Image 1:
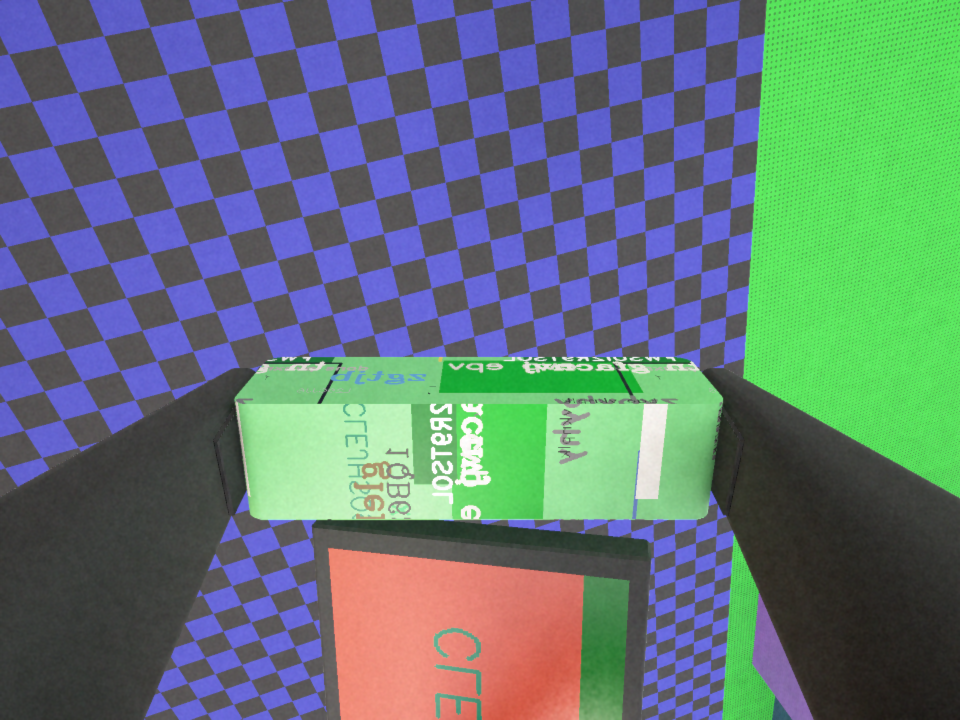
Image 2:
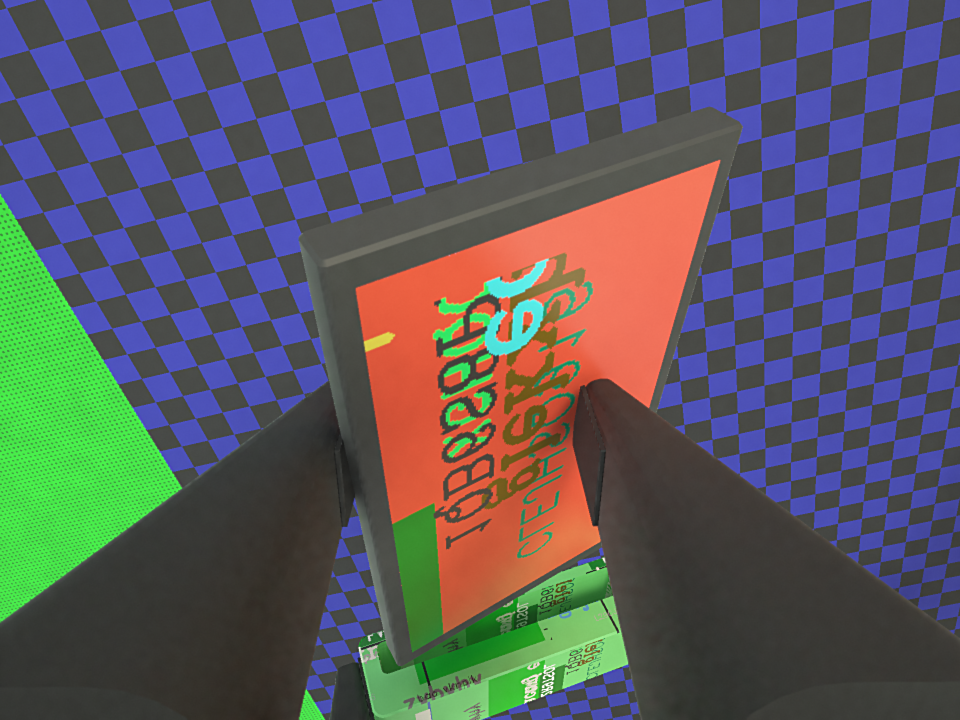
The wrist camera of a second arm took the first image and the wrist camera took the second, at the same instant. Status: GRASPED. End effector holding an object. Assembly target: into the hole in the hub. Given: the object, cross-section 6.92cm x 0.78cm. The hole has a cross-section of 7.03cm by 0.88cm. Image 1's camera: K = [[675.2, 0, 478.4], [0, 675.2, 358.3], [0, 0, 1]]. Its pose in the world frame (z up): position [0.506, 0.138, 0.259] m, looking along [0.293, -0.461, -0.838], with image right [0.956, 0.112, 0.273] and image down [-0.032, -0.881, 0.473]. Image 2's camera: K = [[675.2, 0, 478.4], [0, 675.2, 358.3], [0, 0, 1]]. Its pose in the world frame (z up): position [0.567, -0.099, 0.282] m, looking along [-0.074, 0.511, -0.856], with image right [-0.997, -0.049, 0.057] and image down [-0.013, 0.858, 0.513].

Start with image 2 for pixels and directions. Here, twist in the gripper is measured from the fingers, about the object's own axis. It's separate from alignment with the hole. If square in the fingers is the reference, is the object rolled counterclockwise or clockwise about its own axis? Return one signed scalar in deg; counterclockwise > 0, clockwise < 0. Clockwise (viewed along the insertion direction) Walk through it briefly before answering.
Across its tip, its midline runs from x=394, y=653 to x=610, y=527
Square in the fingers, that would run from x=381, y=586 to x=637, y=585
So it's rolled about 31° counterclockwise
So: 31

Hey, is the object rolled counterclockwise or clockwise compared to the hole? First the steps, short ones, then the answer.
Across its tip, its midline runs from x=394, y=653 to x=610, y=527
Matched to the hole, that would run from x=384, y=628 to x=624, y=548
So it's rolled about 12° counterclockwise
So: Counterclockwise

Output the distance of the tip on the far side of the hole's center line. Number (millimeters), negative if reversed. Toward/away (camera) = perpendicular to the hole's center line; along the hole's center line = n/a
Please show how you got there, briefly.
Image 2: tip at x=509, y=586, hole at x=504, y=617
Image 1: tip at x=475, y=531, hole at x=485, y=478
Let g be the gap along the axis, d the offset away from image 2's camera, and s the offset to the right in image 2
s ≈ 1.3 mm
In image 2 it looks 7.7 mm out along the axis: 0.49 g + 0.87 d - 0.01 s = 7.7
In image 1 it looks 10.6 mm out along the axis: 0.86 g - 0.46 d + 0.2 s = 10.6
Solving: g = 12.9 mm, d = 1.6 mm
So: 1.6

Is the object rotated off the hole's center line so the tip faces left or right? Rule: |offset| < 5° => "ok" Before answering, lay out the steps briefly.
Tip at x=509, y=586
50 mm back along its center line: x=519, y=476
If it were straight, that would be at x=513, y=459
The difference has a component of 6.6 px right
At about 4.66 px/mm, that's 6.6 / 4.66 = 1.4 mm
Its rear end leans asin(1.4 / 50) = 2° that way, so its tip points left
So: ok

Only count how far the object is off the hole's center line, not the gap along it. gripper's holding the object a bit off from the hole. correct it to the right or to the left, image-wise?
to the left

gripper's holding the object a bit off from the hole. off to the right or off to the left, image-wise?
to the right

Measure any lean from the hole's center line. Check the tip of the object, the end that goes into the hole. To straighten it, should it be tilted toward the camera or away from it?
Toward the camera
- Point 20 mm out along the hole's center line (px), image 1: x=485, y=564
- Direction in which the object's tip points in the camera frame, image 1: [-0.01, -0.97, -0.25]
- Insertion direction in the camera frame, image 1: [0.00, -0.94, -0.35]
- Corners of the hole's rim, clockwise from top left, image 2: x=375, y=644, x=610, y=565, x=625, y=591, x=383, y=675
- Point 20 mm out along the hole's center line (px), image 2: x=504, y=576
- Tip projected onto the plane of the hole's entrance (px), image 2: x=509, y=611
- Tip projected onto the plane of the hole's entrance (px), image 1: x=475, y=475
